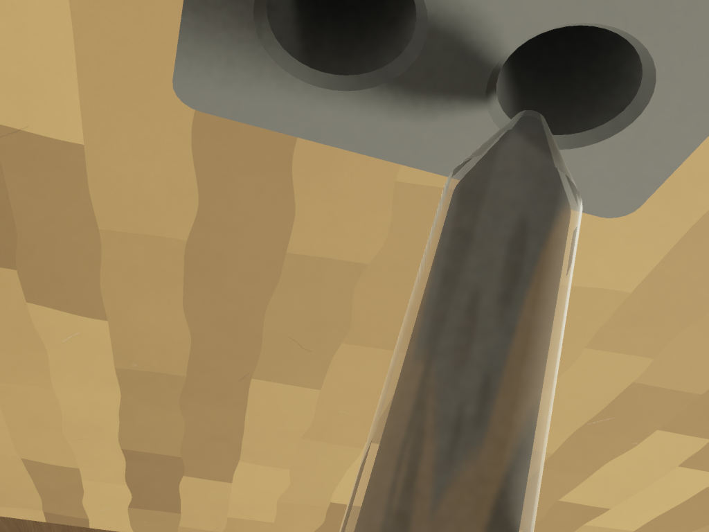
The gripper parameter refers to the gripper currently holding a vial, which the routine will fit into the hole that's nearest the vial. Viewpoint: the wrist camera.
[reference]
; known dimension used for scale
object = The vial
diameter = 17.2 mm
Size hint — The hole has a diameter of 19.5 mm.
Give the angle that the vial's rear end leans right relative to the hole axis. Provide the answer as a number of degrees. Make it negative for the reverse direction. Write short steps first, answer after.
Tip at (529, 122)
50 mm back along its center line: (453, 457)
If it were straight, that would be at (559, 481)
The difference has a component of 100.1 px left
At about 10.31 px/mm, that's 100.1 / 10.31 = 9.7 mm
Its rear end leans asin(9.7 / 50) = 11° that way, so its tip points right
Answer: -11
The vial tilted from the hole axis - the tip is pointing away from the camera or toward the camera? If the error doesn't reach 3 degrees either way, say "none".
away
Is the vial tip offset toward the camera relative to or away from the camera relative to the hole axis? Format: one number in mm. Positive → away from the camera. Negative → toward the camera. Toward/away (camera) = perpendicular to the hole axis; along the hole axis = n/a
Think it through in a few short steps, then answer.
Tip at (529, 122), hole at (568, 91)
Gap along the axis ≈ 4.4 mm
Pushed straight in, it lands at (527, 100)
Its miss has a component of 2.1 px away from the camera
Scale that way ≈ 5.44 px/mm
Offset = 2.1 / 5.44 = 0.4 mm
Answer: 0.4
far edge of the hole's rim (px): (572, 141)
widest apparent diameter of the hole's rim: 149 px
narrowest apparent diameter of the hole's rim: 106 px
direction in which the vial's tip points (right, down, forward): [0.28, -0.76, 0.58]
